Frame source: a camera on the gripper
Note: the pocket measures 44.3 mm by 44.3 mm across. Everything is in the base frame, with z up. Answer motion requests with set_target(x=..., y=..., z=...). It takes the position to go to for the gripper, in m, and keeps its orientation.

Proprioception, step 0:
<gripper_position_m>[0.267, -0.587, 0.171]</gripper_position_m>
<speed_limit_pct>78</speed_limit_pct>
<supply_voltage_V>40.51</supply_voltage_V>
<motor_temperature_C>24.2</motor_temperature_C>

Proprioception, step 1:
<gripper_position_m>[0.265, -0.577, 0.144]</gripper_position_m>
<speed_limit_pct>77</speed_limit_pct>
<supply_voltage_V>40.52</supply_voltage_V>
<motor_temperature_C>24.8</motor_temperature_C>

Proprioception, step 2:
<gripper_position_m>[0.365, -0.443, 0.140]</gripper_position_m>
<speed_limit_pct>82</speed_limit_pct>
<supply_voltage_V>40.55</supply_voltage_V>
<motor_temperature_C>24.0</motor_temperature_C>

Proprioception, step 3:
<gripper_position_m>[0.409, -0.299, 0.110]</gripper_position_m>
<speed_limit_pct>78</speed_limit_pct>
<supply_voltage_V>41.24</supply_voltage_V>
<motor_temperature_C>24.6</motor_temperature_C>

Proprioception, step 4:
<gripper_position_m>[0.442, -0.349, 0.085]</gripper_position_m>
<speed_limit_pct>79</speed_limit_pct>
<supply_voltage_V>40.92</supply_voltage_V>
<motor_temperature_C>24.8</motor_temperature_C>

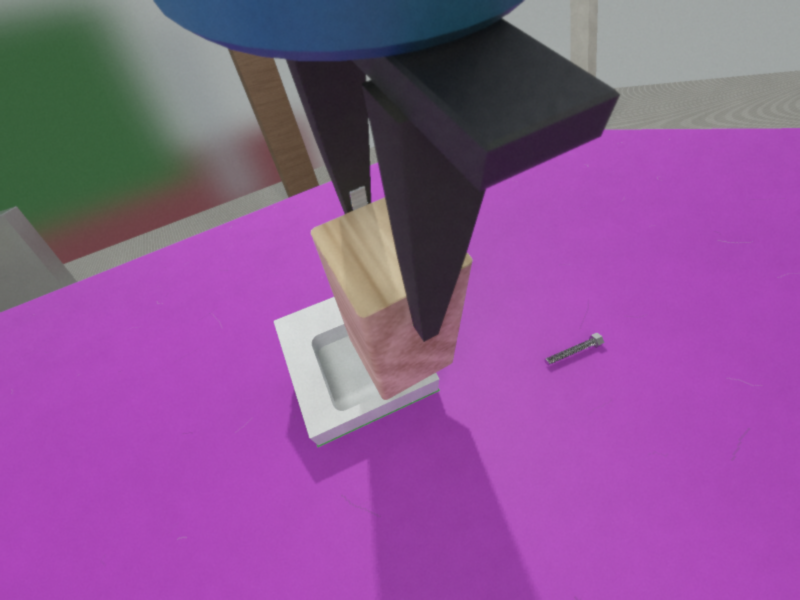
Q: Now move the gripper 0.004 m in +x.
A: set_target(x=0.446, y=-0.349, z=0.085)
